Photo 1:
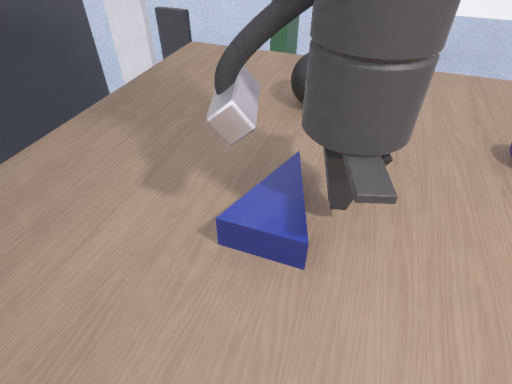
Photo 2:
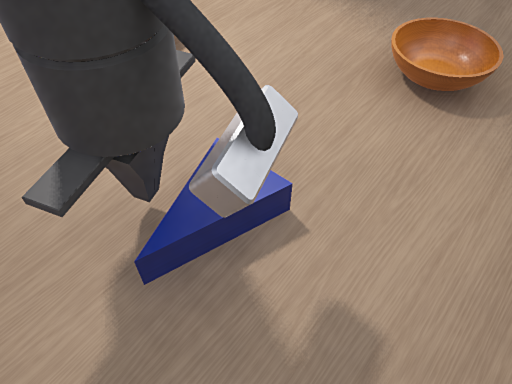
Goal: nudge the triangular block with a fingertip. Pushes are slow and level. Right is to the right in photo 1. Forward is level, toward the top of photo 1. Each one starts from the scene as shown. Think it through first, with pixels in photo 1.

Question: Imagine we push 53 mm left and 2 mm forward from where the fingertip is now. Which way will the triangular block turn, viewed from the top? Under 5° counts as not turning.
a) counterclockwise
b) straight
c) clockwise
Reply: Center of mass: (275, 212)
Path: (336, 205) to (270, 203)
Looking along the push, its line passes 11 mm right of the center of mass.
Pushing on the right turns it counterclockwise.
Answer: a

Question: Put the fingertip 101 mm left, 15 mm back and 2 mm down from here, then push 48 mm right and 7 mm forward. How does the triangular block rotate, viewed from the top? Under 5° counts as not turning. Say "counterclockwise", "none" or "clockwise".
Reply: Center of mass: (275, 212)
Path: (207, 220) to (270, 213)
Looking along the push, its line passes 2 mm left of the center of mass.
The fingertip meets that side 47° from head-on, so it slides along it, and the force ends up right of the center of mass.
That turns it counterclockwise.
Answer: counterclockwise

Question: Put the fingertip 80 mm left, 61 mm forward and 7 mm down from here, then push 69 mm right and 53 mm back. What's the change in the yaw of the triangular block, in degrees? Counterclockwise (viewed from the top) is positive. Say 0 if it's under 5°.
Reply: Center of mass: (275, 212)
Path: (239, 165) to (320, 204)
Looking along the push, its line passes 37 mm left of the center of mass.
Pushing on the left turns it clockwise.
Answer: -49

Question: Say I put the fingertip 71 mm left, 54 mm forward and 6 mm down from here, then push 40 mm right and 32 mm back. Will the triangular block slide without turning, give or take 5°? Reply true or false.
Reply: Center of mass: (275, 212)
Path: (248, 170) to (294, 192)
Looking along the push, its line passes 36 mm left of the center of mass.
Pushing on the left turns it clockwise.
Answer: false

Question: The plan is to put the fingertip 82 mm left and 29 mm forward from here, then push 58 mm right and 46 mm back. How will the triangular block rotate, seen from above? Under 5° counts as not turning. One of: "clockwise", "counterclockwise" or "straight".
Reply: Center of mass: (275, 212)
Path: (235, 181) to (309, 219)
Looking along the push, its line passes 10 mm left of the center of mass.
Pushing on the left turns it clockwise.
Answer: clockwise

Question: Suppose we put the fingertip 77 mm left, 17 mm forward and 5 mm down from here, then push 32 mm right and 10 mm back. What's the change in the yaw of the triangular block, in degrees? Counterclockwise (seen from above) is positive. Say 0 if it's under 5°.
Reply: Center of mass: (275, 212)
Path: (240, 195) to (279, 204)
Looking along the push, its line passes 16 mm left of the center of mass.
Pushing on the left turns it clockwise.
Answer: -30

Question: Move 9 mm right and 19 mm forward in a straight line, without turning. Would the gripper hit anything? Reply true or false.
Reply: Path of the gripper's tip: (336, 205) to (342, 189)
Height above the table: 13 mm to 13 mm
Nothing is in the way.
Answer: false
